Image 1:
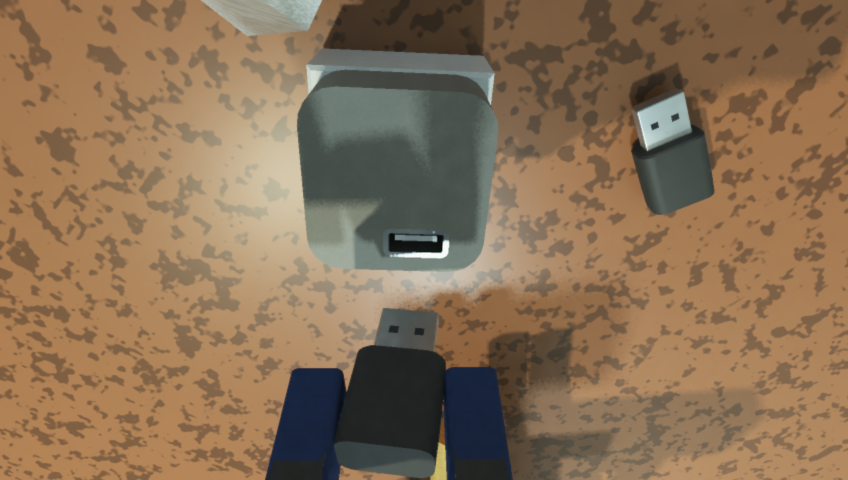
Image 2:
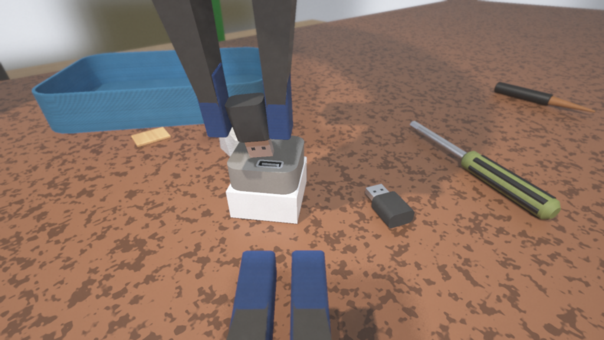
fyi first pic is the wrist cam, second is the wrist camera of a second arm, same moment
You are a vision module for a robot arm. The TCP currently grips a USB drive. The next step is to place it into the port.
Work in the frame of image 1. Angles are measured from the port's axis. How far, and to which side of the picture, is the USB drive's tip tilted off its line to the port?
8° to the right

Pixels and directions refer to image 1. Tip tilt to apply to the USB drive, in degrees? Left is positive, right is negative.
+8°

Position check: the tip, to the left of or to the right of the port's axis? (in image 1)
Left

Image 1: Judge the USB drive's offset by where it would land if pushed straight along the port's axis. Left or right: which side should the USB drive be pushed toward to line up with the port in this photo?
right

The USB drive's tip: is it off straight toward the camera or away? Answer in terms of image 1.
Toward, by 10°.

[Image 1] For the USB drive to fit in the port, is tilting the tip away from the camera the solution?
Yes

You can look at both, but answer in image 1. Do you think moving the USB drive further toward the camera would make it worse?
No

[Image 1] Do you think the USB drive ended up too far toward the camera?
No

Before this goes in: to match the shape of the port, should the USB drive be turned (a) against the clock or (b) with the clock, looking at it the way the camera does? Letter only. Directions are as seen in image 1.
b

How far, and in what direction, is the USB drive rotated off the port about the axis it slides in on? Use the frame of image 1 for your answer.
3 degrees counterclockwise

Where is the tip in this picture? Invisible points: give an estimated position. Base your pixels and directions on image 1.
(410, 316)

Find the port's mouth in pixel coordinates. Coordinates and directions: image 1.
(415, 243)

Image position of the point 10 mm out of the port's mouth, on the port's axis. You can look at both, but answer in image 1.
(415, 268)

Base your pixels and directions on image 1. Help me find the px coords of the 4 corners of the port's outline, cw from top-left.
(388, 232), (444, 234), (442, 253), (388, 251)

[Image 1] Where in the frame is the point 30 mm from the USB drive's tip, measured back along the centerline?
(385, 451)

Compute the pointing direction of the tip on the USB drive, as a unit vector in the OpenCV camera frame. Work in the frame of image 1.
[0.12, -0.65, 0.75]

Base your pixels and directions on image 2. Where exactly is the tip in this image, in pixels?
(262, 154)

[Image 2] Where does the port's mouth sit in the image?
(270, 163)

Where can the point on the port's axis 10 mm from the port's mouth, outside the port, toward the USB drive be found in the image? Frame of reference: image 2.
(268, 148)

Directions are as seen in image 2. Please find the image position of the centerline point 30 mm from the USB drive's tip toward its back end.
(245, 102)

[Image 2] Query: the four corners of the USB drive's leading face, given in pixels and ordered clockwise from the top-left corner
(251, 152), (274, 150), (273, 156), (249, 158)

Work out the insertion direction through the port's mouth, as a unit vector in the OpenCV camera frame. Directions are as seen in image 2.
[0.01, 0.82, 0.57]

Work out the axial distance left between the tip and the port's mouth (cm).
1.28 cm

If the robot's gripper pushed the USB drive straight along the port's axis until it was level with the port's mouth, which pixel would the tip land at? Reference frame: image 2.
(264, 174)

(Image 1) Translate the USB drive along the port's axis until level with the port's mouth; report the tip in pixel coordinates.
(411, 281)

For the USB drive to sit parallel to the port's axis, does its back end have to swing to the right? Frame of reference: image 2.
Yes

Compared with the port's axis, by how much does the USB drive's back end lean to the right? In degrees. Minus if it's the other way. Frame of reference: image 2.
-10
